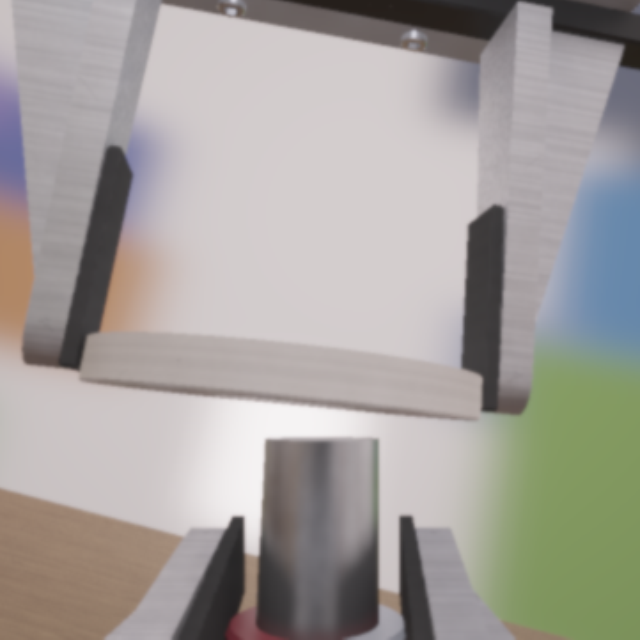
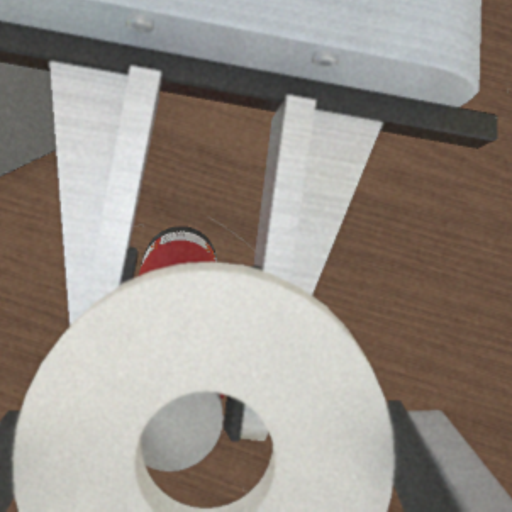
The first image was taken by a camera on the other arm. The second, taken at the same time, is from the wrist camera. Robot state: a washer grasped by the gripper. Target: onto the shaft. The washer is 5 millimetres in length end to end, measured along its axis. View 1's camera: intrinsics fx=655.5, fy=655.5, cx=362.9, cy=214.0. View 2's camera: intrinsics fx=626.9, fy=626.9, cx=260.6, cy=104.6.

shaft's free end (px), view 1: (322, 438)
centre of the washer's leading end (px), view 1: (283, 402)
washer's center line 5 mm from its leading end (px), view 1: (288, 363)
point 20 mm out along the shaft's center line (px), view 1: (325, 284)
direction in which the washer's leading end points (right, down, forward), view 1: [-0.09, 0.95, -0.30]
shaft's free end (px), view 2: (172, 420)
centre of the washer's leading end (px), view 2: (207, 441)
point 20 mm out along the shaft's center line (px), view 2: (168, 504)
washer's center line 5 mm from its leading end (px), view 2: (205, 461)
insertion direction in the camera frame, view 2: [-0.12, 0.01, 0.99]
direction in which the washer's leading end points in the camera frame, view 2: [-0.03, 0.01, 1.00]
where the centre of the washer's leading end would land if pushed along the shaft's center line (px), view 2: (206, 426)
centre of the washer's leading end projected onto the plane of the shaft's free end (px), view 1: (282, 437)

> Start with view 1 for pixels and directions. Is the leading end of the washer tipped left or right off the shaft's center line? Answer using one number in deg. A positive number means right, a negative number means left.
-5

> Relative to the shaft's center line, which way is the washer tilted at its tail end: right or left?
right
